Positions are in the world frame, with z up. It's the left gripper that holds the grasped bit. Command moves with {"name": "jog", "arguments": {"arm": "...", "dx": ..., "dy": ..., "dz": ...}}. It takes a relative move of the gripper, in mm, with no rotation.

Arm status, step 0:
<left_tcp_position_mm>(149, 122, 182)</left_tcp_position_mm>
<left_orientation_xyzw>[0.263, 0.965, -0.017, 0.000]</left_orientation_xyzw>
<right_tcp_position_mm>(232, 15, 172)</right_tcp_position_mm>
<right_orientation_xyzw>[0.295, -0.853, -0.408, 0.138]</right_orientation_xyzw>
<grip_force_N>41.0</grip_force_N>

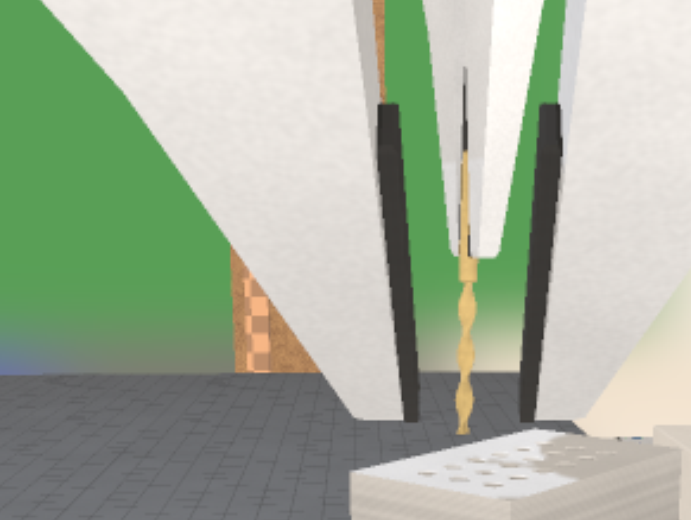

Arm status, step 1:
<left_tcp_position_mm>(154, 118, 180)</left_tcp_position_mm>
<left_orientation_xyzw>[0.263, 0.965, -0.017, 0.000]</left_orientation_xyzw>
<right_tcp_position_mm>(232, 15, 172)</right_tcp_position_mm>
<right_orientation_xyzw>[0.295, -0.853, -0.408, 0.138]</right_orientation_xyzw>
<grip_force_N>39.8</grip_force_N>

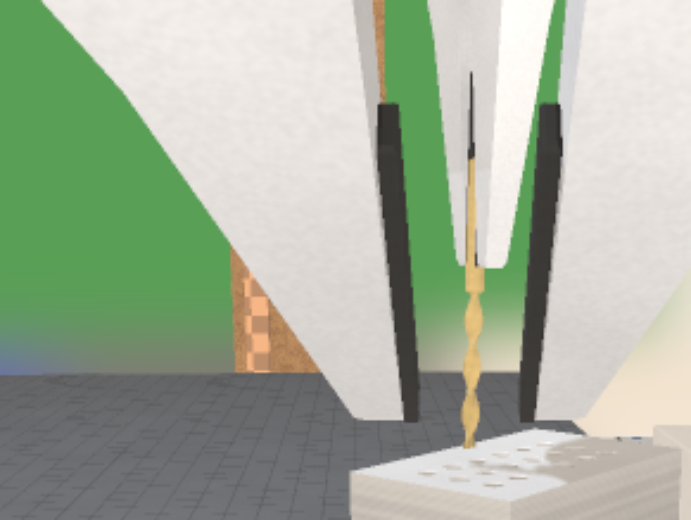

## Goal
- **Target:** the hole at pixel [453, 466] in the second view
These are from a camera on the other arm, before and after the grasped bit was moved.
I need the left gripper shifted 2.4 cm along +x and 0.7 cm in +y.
{"name": "jog", "arguments": {"arm": "left", "dx": 24, "dy": 7, "dz": 0}}
